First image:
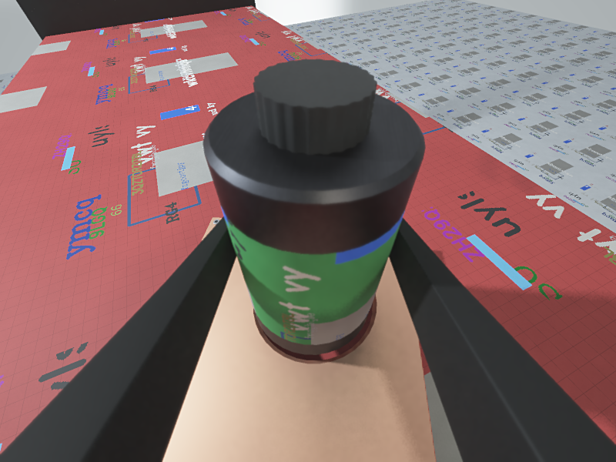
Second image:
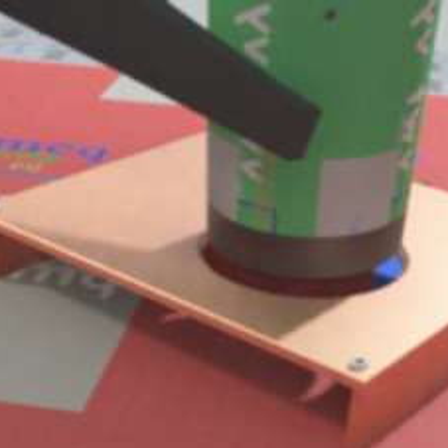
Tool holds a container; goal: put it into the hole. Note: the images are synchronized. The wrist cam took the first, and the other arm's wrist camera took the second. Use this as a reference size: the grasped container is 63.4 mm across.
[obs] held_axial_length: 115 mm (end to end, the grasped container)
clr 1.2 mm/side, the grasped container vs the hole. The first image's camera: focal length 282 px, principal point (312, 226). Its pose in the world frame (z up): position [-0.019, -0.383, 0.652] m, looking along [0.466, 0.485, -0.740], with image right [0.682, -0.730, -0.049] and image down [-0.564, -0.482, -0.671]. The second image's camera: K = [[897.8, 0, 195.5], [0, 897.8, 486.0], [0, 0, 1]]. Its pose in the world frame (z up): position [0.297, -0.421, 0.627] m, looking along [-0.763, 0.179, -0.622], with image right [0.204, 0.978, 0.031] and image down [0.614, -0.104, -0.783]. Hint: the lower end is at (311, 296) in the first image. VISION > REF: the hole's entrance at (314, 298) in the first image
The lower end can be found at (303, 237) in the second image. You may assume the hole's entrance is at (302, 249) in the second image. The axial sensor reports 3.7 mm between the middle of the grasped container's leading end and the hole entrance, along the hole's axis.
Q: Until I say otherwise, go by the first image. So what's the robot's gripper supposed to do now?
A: Tilt the container's tail end 3° left, pivoting on its lower end. Shift the container 1.4 mm right. Then slide it straight in.
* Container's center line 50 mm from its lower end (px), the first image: (312, 239)
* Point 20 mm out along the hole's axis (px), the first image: (312, 279)
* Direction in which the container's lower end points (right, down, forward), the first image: [-0.01, 0.67, 0.74]
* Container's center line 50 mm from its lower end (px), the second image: (316, 75)
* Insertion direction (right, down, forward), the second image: [-0.03, 0.78, 0.62]
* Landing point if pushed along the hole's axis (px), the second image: (302, 247)
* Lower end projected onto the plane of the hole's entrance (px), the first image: (312, 299)
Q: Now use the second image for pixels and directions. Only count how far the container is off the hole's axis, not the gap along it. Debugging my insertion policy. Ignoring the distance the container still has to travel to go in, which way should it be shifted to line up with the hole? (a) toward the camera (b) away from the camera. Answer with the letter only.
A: a
